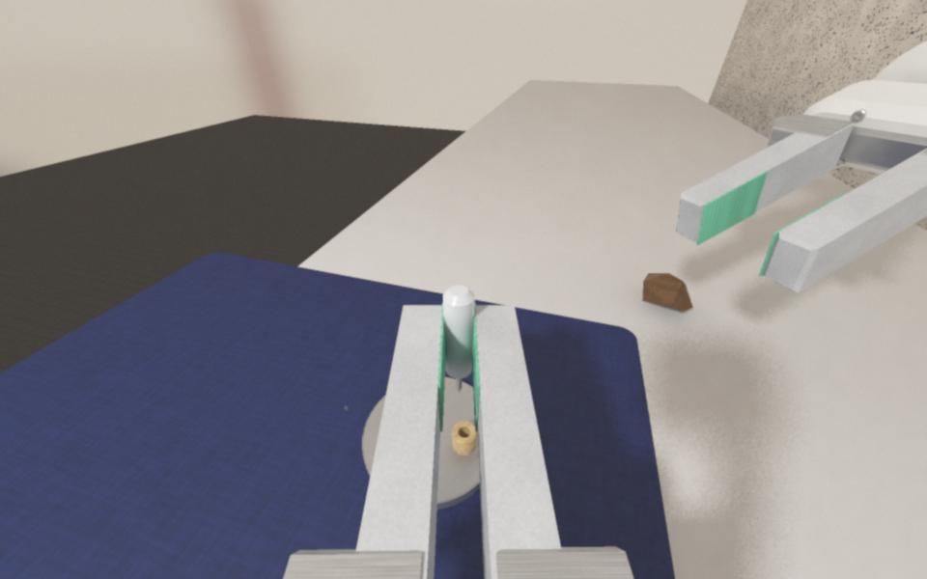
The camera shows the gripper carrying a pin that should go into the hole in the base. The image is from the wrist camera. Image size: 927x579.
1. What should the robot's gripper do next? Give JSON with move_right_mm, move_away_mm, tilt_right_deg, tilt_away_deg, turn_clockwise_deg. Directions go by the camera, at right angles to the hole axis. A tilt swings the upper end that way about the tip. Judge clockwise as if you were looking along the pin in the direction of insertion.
{"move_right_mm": 2.5, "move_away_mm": -1.0, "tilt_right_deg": 0, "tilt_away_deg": 1, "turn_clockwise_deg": 0}
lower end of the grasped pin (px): [458, 392]
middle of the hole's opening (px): [464, 431]
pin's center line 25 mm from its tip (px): [458, 348]
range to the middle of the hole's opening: 16.2 cm
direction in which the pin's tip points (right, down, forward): [-0.01, 0.79, 0.61]
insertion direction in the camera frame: [-0.01, 0.80, 0.60]
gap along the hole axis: 25.4 mm
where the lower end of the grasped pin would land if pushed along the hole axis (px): [458, 429]
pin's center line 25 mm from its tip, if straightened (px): [459, 347]
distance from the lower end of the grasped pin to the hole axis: 2.7 mm
